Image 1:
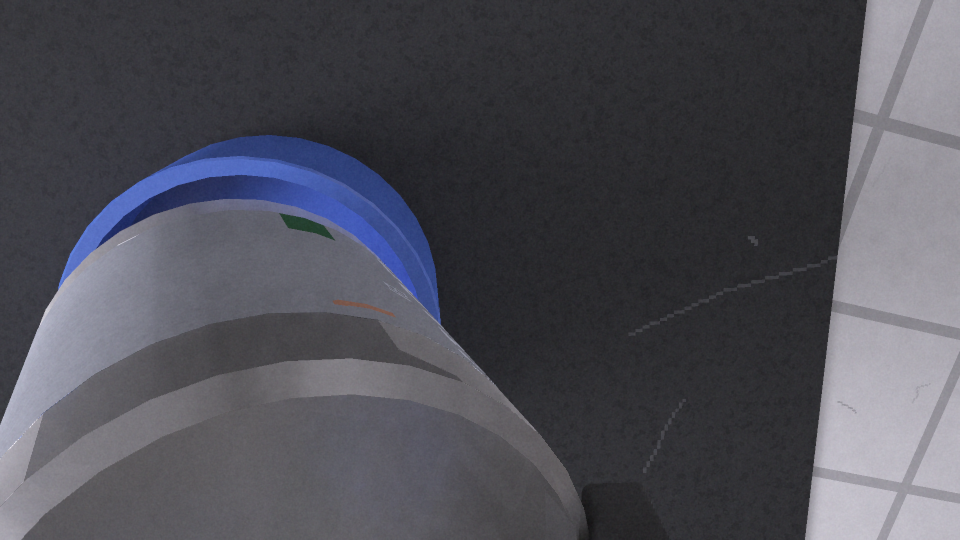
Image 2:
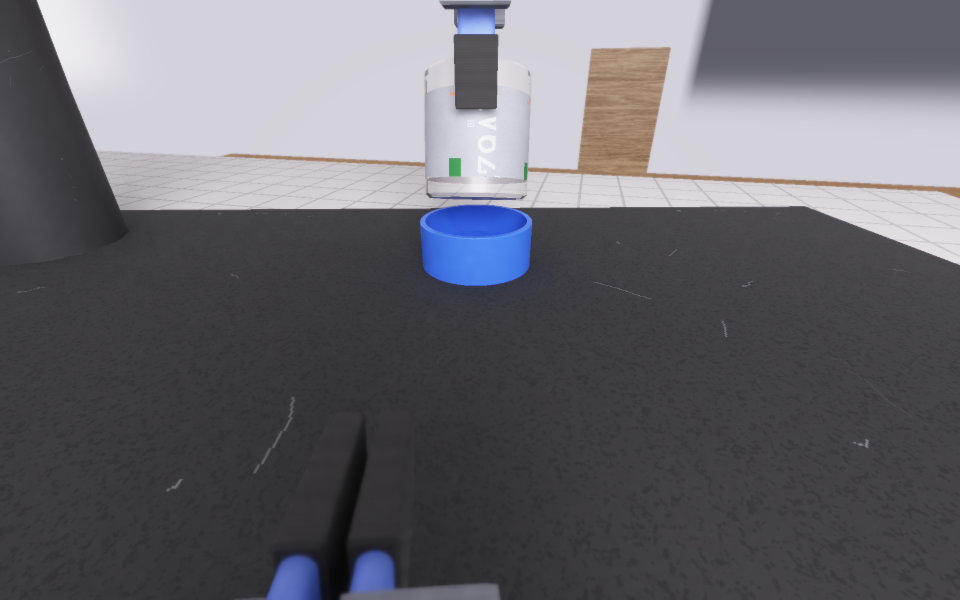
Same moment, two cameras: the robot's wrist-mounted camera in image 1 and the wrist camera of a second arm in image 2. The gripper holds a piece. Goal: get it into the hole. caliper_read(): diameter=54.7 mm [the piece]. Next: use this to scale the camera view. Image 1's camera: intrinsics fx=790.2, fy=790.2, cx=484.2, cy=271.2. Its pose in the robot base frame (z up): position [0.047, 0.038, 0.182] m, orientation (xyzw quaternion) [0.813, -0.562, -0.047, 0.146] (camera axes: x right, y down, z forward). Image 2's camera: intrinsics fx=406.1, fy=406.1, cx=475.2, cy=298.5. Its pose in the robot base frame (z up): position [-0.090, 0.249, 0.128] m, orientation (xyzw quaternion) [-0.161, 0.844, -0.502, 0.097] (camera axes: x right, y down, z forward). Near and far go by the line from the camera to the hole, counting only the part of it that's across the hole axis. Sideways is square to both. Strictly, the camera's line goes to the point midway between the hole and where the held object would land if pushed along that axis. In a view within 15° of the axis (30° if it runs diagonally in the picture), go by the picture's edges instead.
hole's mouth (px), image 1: (252, 345)
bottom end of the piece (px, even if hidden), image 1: (238, 375)
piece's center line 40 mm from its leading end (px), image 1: (271, 528)
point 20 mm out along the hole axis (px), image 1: (225, 400)
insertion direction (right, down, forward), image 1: [-0.09, -0.29, 0.95]
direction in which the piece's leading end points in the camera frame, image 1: [-0.36, -0.29, 0.89]
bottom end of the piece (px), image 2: (476, 198)
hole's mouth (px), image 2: (476, 219)
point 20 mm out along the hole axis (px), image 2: (476, 182)
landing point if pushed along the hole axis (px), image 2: (476, 219)
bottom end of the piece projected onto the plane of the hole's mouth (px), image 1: (252, 345)
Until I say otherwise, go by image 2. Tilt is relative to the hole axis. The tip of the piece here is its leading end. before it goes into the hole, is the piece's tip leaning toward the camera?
yes
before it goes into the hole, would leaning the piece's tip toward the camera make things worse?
yes
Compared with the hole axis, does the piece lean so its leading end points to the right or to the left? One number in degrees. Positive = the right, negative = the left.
-1
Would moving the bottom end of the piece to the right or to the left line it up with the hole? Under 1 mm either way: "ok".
ok
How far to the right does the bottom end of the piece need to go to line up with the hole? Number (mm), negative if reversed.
0
